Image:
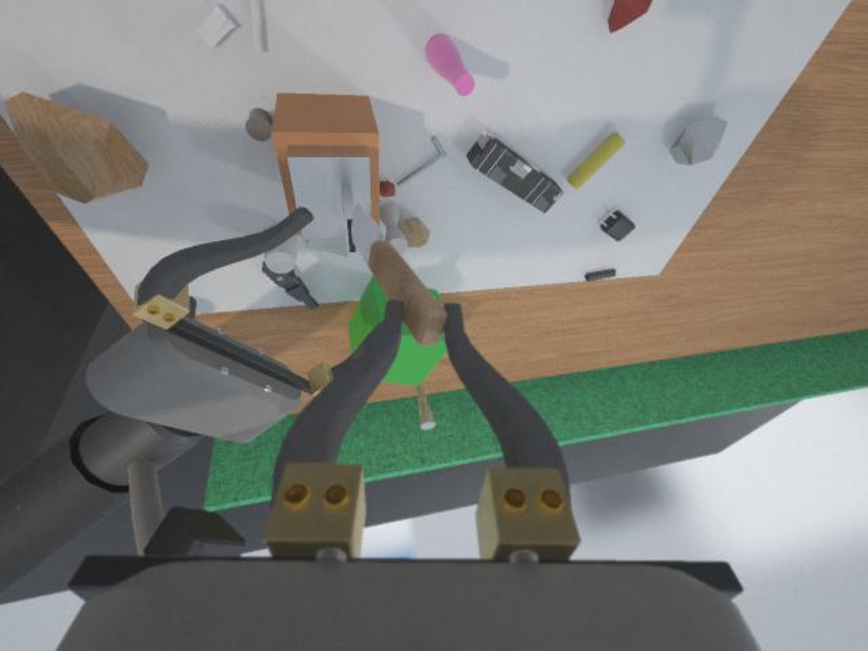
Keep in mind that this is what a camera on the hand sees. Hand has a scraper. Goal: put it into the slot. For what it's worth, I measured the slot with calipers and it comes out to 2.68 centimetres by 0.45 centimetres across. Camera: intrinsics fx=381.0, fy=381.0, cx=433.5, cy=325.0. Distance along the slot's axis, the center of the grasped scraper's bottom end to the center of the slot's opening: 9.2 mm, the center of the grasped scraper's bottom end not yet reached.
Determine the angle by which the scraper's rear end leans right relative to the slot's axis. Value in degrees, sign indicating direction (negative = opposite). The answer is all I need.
12

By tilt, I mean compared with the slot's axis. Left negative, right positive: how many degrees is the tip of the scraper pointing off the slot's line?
-12°

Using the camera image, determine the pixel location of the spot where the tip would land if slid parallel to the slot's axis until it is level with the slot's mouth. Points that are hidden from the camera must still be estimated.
(352, 210)

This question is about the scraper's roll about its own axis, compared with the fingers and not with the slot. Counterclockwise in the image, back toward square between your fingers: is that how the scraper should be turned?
Yes

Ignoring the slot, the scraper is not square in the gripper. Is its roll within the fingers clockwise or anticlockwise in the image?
Clockwise

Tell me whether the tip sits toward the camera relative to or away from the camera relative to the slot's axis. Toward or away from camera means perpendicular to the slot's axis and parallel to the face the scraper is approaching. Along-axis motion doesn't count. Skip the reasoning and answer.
toward

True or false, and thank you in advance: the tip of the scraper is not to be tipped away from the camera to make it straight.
True

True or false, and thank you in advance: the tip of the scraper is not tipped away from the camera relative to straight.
False

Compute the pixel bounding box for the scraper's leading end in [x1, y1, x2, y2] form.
[351, 208, 355, 228]

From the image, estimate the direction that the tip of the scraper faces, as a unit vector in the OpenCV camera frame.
[-0.41, -0.56, 0.72]

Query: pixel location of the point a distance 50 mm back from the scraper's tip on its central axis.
(377, 252)

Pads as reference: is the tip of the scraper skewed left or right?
left

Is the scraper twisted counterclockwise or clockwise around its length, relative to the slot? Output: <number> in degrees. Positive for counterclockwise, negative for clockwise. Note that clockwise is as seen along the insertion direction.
-13

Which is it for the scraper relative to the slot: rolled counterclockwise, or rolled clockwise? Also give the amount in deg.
clockwise, 13 degrees

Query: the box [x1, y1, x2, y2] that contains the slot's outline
[346, 218, 356, 252]

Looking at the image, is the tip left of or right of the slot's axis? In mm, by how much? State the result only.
right, 2 mm

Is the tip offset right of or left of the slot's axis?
right

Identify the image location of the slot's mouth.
(351, 236)

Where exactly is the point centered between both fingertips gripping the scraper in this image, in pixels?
(423, 308)
